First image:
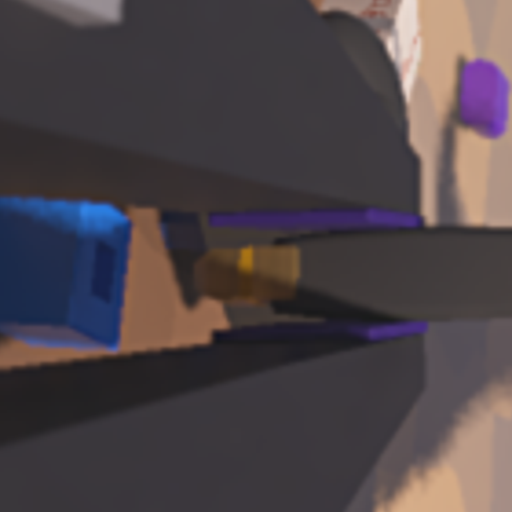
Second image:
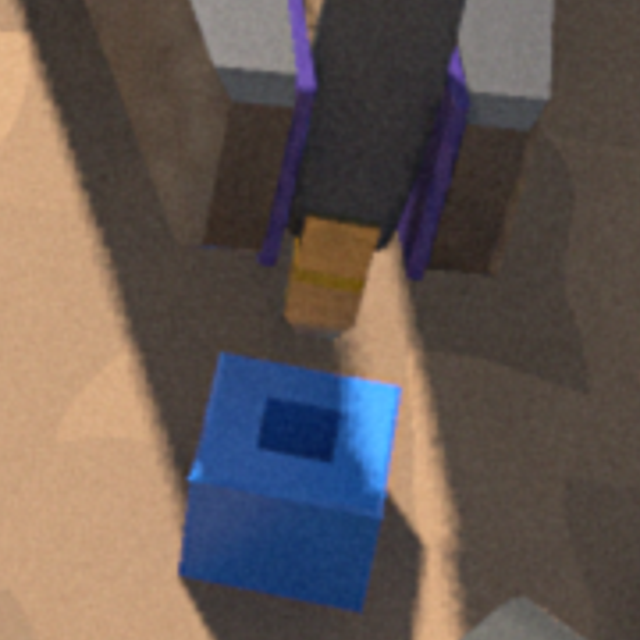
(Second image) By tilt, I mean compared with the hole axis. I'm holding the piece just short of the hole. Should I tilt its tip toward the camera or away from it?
Away from the camera.

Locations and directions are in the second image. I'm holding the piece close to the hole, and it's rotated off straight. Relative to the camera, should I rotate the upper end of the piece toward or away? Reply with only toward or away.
toward

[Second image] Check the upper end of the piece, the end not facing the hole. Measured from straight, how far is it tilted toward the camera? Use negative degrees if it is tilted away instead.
-3°

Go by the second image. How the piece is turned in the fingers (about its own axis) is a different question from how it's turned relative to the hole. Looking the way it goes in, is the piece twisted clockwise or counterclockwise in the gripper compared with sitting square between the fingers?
It's twisted clockwise in the gripper.

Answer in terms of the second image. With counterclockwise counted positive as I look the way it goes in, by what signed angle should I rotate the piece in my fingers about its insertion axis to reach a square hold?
8°

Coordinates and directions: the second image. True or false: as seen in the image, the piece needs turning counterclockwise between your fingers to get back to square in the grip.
True

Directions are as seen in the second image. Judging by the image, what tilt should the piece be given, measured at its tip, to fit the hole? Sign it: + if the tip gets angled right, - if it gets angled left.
3°

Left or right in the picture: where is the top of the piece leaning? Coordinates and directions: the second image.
Right

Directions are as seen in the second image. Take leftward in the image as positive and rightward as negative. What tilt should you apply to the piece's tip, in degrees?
-3°
